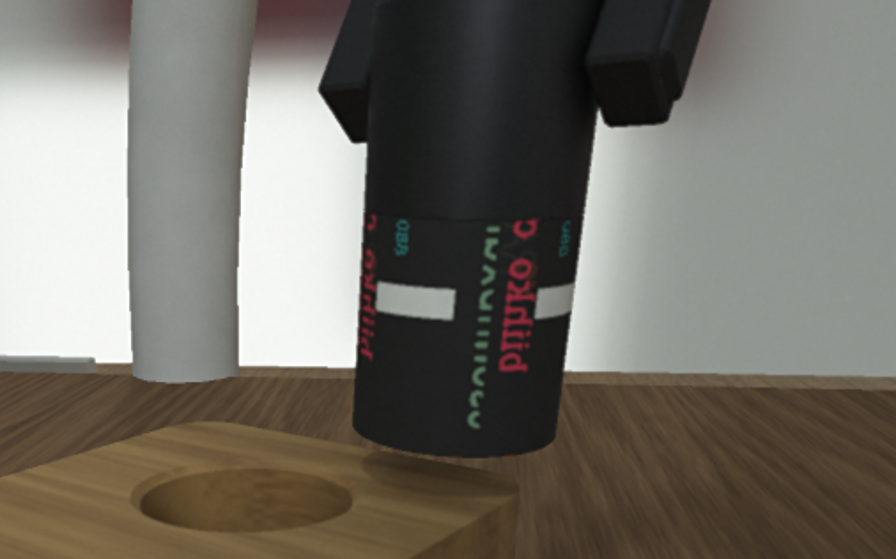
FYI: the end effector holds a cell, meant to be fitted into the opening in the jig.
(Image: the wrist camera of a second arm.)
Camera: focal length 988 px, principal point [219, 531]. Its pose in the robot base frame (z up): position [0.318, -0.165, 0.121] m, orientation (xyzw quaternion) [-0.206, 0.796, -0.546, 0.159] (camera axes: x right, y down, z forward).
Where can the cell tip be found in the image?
[451, 430]
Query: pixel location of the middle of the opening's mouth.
[245, 491]
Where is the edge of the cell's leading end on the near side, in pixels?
[461, 459]
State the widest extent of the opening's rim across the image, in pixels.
213
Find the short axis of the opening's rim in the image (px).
68
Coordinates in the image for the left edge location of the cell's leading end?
[352, 426]
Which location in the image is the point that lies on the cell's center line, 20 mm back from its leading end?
[465, 274]
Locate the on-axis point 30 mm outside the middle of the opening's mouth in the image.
[240, 248]
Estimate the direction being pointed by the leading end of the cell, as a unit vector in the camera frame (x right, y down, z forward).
[0.00, 0.93, 0.37]
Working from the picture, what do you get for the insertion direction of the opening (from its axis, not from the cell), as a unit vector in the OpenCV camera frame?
[0.03, 0.94, 0.35]
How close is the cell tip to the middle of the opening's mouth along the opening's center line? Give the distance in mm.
6 mm
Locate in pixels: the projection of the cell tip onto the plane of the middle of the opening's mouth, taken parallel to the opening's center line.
[449, 470]
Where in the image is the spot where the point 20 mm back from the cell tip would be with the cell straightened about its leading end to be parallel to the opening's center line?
[460, 274]
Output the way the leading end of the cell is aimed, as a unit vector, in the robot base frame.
[0.03, 0.00, -1.00]
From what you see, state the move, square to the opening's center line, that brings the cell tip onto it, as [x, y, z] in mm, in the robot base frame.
[20.4, 19.5, 0.0]
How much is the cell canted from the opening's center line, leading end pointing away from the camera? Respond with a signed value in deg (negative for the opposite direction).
+1
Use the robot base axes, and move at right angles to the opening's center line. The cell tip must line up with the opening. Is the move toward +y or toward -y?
+y
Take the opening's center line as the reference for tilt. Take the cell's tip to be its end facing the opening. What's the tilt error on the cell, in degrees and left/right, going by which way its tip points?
2° left
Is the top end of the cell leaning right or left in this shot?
Right.
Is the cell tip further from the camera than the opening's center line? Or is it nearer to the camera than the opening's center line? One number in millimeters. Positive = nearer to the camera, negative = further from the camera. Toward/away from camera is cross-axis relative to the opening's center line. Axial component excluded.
-10
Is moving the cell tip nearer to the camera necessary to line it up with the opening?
yes
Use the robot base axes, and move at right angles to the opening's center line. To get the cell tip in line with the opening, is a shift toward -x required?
no
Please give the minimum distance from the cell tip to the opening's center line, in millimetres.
28
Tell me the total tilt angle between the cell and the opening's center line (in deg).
2
